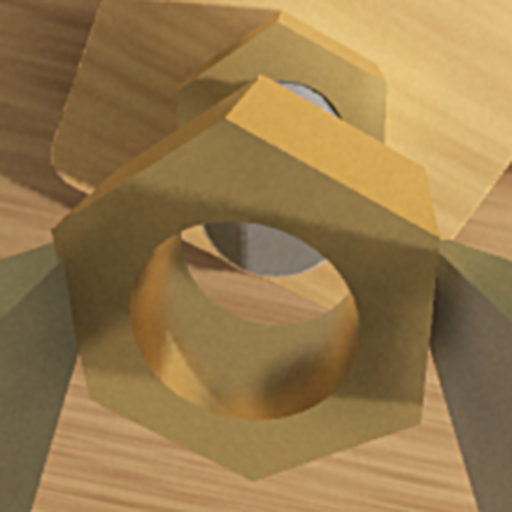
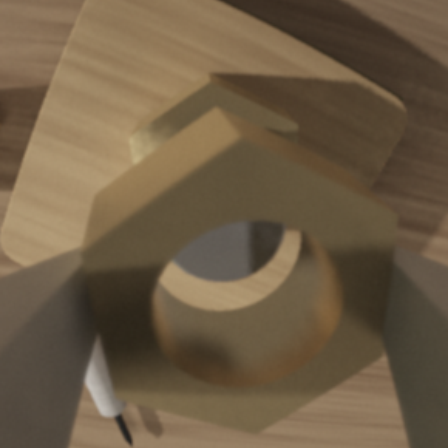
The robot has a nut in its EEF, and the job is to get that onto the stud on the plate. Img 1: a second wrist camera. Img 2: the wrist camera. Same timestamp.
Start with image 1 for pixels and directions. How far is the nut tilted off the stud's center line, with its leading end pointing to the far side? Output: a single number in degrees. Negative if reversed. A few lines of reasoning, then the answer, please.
If it were straight, the nut would be seen about 26° from end-on
It's seen about 27° from end-on
Its tail end leans 27 - 26 = 1° to the far side, so its leading end points to the near side
Answer: -1

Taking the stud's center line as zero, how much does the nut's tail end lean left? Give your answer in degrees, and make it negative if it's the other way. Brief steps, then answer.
Leading end at [270, 247]
20 mm back along its center line: [242, 327]
If it were straight, that would be at [260, 328]
The difference has a component of 18.3 px left
At about 9.44 px/mm, that's 18.3 / 9.44 = 1.9 mm
Its tail end leans asin(1.9 / 20) = 5° that way, so its leading end points right
Answer: 5

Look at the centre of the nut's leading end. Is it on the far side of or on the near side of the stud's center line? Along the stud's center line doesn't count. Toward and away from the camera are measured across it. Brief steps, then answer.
Image 1: leading end at [270, 247], stud at [274, 210]
Image 2: leading end at [226, 244], stud at [223, 227]
Let g be the gap along the axis, d the offset away from image 1's camera, and s the offset to the right in image 1
s ≈ 0.1 mm
In image 1 it looks 4.8 mm out along the axis: 0.38 g + 0.92 d = 4.8
In image 2 it looks 2.7 mm out along the axis: 0.39 g - 0.9 d - 0.17 s = 2.7
Solving: g = 9.7 mm, d = 1.2 mm
Answer: far side

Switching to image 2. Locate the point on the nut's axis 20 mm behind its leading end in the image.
[249, 310]

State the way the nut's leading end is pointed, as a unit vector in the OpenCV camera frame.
[-0.17, -0.48, 0.86]

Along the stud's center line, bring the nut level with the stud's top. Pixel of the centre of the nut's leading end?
[223, 221]

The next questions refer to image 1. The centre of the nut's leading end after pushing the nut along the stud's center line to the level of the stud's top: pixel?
[273, 218]

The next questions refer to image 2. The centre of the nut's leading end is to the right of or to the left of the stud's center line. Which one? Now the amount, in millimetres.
right, 0.2 mm

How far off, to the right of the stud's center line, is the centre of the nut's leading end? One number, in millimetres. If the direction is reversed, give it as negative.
0.2
